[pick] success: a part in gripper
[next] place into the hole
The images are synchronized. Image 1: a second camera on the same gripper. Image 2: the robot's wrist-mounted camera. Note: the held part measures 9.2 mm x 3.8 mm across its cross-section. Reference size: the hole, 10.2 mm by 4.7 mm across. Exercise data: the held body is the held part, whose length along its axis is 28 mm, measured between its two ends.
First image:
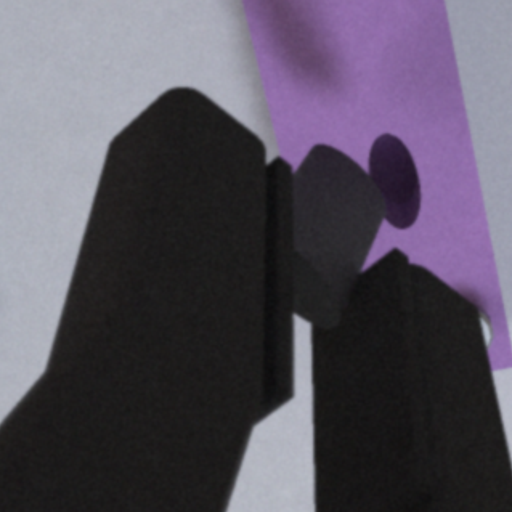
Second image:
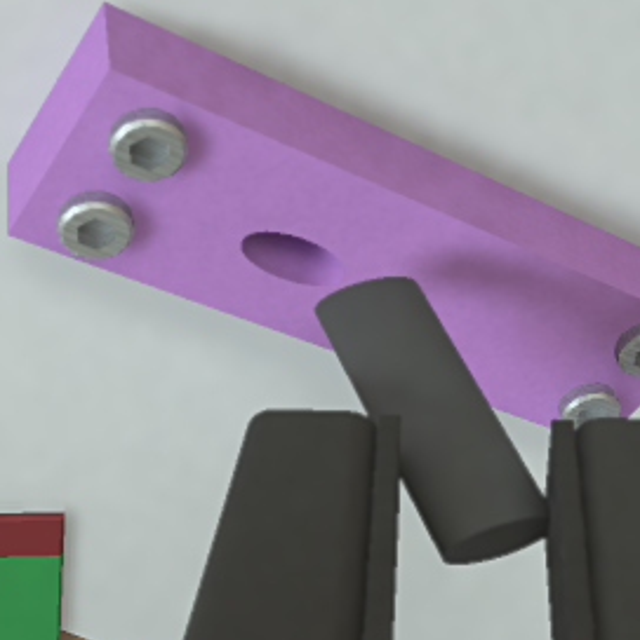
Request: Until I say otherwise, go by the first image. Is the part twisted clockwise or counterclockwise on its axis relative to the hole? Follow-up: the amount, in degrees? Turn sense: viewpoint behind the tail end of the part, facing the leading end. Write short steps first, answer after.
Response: Across its leading end, its midline runs from (313, 147) to (382, 217)
Matched to the hole, that would run from (338, 134) to (357, 228)
So it's rolled about 33° counterclockwise
Answer: counterclockwise, 33°
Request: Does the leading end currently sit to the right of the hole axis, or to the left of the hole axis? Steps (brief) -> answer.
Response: Leading end at (348, 182), hole at (394, 182)
Gap along the axis ≈ 7.0 mm
Pushed straight in, it lands at (347, 154)
Its miss has a component of 45.5 px left
Scale that way ≈ 10.45 px/mm
Offset = 45.5 / 10.45 = 4.4 mm
Answer: left
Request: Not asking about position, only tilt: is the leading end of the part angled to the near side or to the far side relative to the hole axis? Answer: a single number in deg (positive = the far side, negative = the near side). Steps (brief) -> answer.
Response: Leading end at (348, 182)
20 mm back along its center line: (311, 247)
If it were straight, that would be at (350, 277)
The difference has a component of 29.7 px to the near side
At about 11.51 px/mm, that's 29.7 / 11.51 = 2.6 mm
Its tail end leans asin(2.6 / 20) = 7° that way, so its leading end points to the far side
Answer: 7
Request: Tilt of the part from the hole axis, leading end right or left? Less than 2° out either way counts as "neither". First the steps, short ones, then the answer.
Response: Leading end at (348, 182)
20 mm back along its center line: (311, 247)
If it were straight, that would be at (350, 277)
The difference has a component of 36.4 px left
At about 12.69 px/mm, that's 36.4 / 12.69 = 2.9 mm
Its tail end leans asin(2.9 / 20) = 8° that way, so its leading end points right
Answer: right
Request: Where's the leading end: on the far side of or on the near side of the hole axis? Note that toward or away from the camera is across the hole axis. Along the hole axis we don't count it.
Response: near side
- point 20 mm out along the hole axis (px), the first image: (403, 271)
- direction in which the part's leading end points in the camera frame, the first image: [0.17, -0.27, 0.95]
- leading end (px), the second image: (366, 297)
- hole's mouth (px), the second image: (293, 259)
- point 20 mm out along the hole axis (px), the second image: (326, 427)
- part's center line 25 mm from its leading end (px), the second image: (484, 509)
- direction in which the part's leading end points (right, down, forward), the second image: [-0.39, -0.67, 0.63]
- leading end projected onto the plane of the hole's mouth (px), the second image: (353, 243)
